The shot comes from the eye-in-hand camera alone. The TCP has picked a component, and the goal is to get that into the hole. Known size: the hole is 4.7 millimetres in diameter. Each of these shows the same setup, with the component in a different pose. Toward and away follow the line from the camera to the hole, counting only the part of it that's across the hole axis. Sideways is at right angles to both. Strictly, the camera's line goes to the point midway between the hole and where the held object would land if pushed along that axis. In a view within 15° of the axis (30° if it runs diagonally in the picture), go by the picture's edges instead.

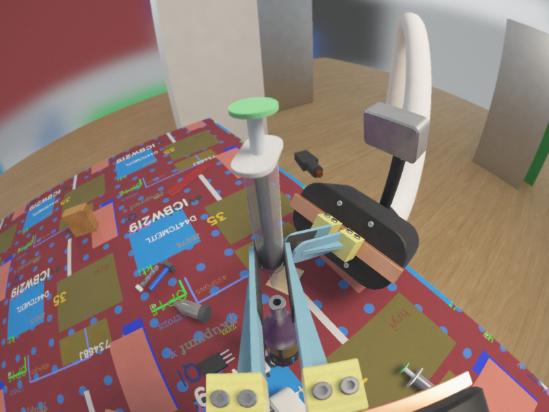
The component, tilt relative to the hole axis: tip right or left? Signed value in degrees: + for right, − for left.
0
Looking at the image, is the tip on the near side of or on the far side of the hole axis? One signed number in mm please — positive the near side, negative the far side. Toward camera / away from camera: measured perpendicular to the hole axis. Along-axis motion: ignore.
0
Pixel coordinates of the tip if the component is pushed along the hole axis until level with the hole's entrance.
[276, 302]

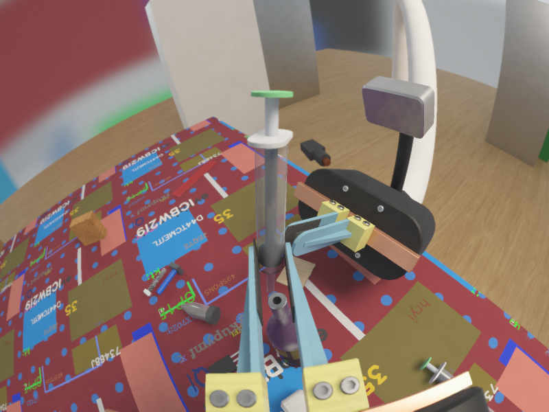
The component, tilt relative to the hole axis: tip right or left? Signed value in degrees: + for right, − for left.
-14
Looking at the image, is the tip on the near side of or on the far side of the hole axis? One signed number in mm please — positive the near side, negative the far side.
-1
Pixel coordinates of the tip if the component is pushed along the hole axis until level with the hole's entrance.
[273, 299]

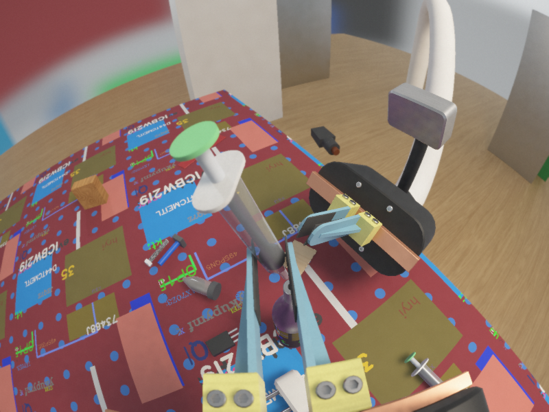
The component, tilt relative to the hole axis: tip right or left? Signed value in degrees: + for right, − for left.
+13
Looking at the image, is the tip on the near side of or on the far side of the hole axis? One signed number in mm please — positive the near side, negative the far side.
0
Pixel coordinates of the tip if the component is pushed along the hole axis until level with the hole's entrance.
[286, 286]

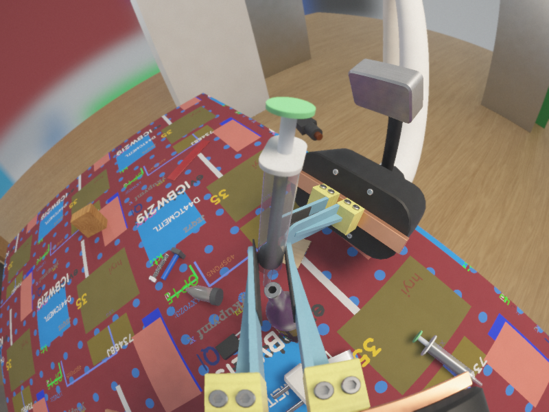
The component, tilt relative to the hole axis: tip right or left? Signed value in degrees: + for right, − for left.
-19
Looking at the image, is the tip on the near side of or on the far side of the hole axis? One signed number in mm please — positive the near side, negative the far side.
+3
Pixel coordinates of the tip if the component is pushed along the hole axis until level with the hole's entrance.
[272, 294]
